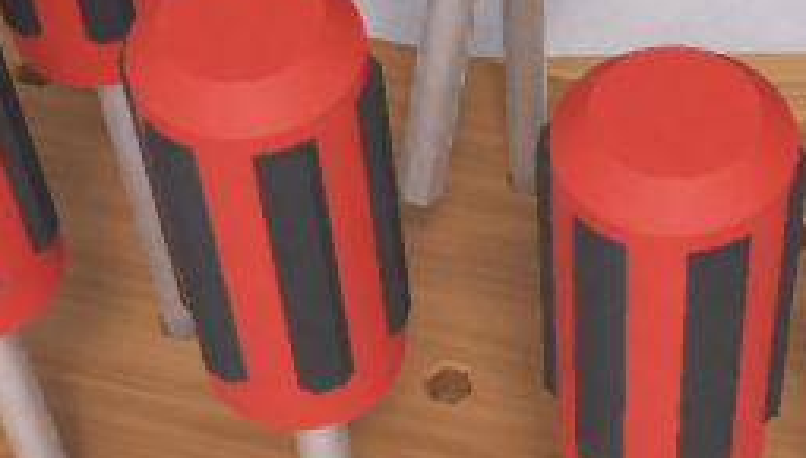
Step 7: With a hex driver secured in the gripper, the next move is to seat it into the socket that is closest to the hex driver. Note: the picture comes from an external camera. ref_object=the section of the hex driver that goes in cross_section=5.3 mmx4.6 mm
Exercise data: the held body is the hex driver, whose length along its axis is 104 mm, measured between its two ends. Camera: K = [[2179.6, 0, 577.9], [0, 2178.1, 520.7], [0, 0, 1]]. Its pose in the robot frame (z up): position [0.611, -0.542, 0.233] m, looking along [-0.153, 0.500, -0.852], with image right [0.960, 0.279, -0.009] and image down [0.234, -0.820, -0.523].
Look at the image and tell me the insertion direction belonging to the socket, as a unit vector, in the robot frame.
[0.00, 0.00, -1.00]

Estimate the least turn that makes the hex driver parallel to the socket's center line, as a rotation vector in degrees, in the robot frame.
[-1, -11, 0]

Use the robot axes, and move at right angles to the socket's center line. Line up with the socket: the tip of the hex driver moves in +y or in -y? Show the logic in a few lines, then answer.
Move right ≈ 1.1 mm, along [0.92, 0.39, 0.00]
Move away from the camera ≈ -6.0 mm, along [-0.39, 0.92, 0.00]
y: 1.1 × 0.39 + -6.0 × 0.92 = -5.1 mm
Answer: -y

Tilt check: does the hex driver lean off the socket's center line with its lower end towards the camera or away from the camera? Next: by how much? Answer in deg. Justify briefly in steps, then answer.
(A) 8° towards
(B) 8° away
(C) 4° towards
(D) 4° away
If it were straight, the hex driver would be seen about 40° from end-on
It's seen about 36° from end-on
Its top leans 40 - 36 = 4° towards the camera, so its lower end points away from the camera
Answer: D

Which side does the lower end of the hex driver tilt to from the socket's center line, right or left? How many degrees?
9° left

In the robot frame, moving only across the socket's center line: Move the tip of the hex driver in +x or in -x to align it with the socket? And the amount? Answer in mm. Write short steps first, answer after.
Move right ≈ 1.1 mm, along [0.92, 0.39, 0.00]
Move away from the camera ≈ -6.0 mm, along [-0.39, 0.92, 0.00]
x: 1.1 × 0.92 + -6.0 × -0.39 = 3.4 mm
Answer: 3.4 mm +x

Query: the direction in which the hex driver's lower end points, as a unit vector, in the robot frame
[-0.19, 0.02, -0.98]

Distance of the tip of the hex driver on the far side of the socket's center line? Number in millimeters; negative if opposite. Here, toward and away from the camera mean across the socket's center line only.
6.0

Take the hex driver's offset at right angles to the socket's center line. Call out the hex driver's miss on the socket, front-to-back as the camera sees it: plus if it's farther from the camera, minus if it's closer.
+6.0 mm

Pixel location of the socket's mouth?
(449, 382)

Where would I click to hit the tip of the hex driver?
(419, 190)

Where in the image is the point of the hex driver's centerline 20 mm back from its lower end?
(438, 81)

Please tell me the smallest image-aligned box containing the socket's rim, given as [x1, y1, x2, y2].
[427, 364, 470, 400]

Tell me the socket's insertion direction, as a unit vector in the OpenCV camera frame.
[0.01, 0.52, 0.85]

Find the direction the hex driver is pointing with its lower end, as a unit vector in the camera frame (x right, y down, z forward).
[-0.17, 0.46, 0.87]

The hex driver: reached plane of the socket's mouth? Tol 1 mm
No

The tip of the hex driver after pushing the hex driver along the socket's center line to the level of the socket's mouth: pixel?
(436, 344)

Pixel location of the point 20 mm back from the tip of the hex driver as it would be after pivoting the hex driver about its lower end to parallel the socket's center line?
(406, 69)
